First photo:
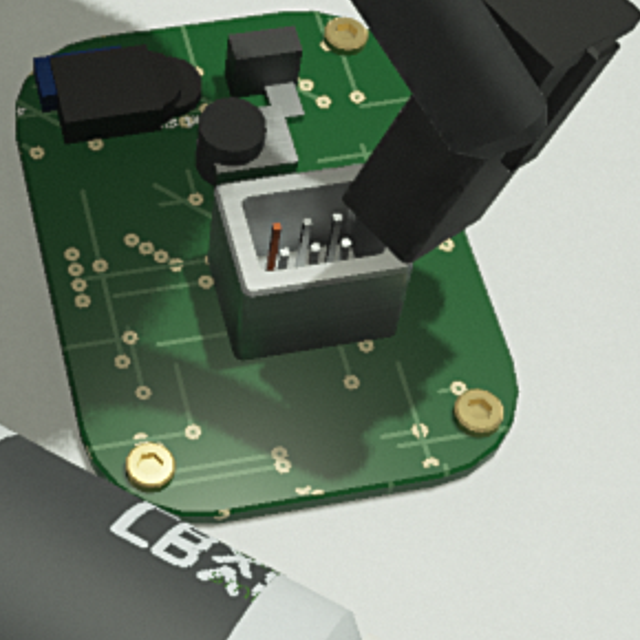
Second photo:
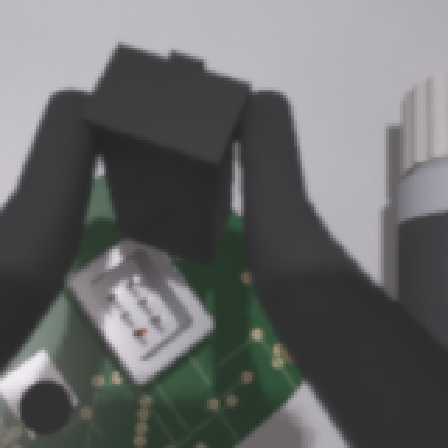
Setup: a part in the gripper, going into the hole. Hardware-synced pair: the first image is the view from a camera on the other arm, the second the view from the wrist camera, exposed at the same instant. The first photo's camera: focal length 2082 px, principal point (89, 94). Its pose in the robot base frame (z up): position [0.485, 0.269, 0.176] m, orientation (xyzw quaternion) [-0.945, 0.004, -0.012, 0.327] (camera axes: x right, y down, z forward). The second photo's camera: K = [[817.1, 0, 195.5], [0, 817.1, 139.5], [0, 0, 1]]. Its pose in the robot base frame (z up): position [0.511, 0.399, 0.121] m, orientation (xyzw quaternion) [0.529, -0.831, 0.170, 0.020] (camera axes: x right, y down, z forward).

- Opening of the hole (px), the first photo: (313, 225)
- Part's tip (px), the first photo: (411, 209)
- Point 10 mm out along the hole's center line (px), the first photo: (324, 162)
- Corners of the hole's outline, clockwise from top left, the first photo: (239, 197), (362, 179), (388, 253), (261, 273)
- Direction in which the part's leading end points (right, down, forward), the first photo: [-0.33, 0.65, 0.68]
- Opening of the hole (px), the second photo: (142, 304)
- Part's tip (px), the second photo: (175, 221)
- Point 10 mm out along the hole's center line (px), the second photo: (155, 298)
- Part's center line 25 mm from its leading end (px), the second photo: (167, 112)
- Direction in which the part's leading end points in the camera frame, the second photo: [0.01, 0.50, 0.87]
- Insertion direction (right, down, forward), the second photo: [-0.21, 0.26, 0.94]
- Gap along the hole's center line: 11.2 mm
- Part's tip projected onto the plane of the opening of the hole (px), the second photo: (159, 235)
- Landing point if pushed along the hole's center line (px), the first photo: (394, 278)

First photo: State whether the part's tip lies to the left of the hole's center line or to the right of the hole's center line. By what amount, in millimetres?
Right, 8.4 mm

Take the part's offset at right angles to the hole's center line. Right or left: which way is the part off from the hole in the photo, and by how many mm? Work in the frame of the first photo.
Right, 8.4 mm

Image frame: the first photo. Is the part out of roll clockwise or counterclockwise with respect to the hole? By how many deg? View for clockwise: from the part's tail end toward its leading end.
Counterclockwise, 31°

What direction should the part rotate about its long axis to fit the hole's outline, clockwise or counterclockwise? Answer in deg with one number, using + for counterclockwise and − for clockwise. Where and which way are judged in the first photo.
-31

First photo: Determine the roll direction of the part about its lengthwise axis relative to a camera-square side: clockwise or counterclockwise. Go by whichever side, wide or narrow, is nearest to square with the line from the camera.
Clockwise

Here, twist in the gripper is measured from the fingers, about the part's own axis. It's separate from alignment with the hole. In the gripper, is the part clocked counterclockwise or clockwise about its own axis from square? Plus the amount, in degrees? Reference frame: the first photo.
Clockwise, 20°

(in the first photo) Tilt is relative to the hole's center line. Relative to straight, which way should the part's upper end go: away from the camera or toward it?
Its upper end should go toward the camera.

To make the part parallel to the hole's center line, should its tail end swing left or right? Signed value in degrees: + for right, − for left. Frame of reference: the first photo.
-16

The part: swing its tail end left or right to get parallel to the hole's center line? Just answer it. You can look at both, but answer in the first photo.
Left

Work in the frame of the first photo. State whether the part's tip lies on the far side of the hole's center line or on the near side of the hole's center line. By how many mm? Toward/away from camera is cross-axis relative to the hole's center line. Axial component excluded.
Near side, 3.9 mm

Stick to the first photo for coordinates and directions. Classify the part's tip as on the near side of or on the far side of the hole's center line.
Near side
